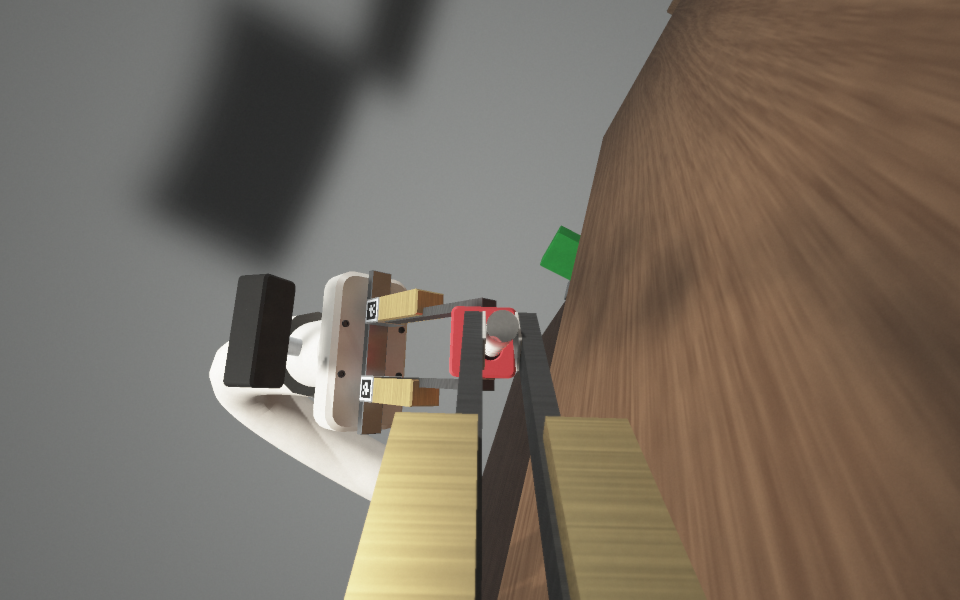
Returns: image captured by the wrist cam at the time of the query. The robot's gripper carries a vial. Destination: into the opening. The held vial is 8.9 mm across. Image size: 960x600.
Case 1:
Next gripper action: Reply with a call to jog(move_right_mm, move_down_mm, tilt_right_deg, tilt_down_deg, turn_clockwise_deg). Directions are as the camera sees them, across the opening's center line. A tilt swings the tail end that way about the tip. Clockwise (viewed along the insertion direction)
jog(0.0, -0.3, 0, 0, 0)
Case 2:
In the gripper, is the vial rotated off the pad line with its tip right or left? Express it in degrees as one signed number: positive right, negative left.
0
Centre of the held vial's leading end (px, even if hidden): [492, 346]
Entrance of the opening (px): [490, 348]
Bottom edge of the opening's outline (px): [490, 360]
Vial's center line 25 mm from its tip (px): [494, 341]
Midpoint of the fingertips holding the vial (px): [499, 326]
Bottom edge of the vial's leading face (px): [492, 355]
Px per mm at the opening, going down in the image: 2.1
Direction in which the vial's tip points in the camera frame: [-0.01, 0.17, 0.99]
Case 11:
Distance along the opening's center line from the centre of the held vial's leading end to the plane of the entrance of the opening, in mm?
Can't tell exactly from nearly end-on: roughly 1 to 22 mm. A side view would help.
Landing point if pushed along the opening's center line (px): [490, 349]
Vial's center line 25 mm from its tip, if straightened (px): [494, 341]
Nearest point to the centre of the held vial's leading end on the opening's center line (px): [492, 345]
